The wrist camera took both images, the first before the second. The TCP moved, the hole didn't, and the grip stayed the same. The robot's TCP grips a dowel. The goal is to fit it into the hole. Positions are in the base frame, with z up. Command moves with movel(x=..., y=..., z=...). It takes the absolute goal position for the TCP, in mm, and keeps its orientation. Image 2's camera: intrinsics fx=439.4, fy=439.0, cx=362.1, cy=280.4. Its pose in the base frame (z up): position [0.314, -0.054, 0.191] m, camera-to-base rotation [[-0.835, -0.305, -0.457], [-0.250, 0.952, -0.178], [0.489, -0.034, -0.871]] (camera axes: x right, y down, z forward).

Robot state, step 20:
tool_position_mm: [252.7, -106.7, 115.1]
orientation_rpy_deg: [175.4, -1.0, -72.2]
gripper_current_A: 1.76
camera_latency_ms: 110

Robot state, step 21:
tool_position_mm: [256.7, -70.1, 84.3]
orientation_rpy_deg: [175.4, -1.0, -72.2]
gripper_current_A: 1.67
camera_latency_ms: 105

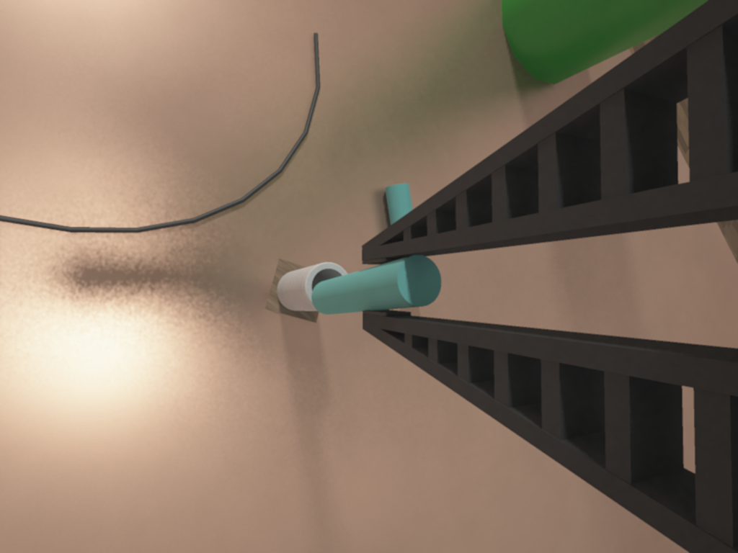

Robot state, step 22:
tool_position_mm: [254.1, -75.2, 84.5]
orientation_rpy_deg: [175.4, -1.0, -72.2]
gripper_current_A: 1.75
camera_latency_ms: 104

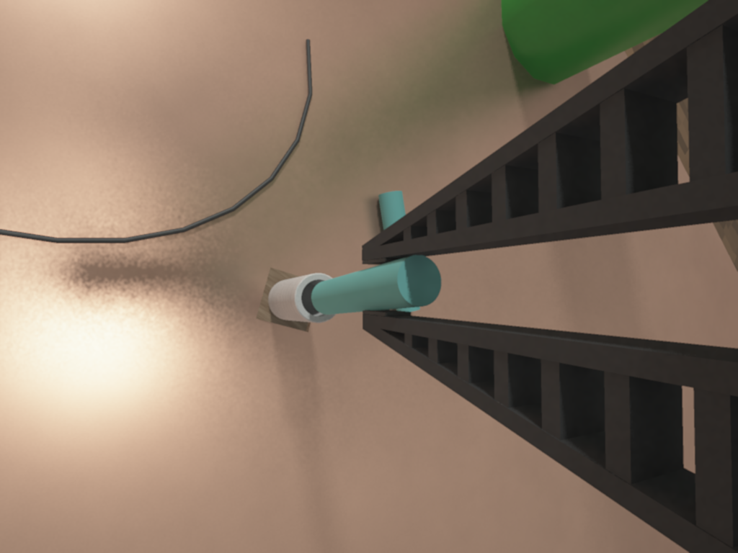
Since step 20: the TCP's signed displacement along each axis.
[1.4, 31.5, -30.6]
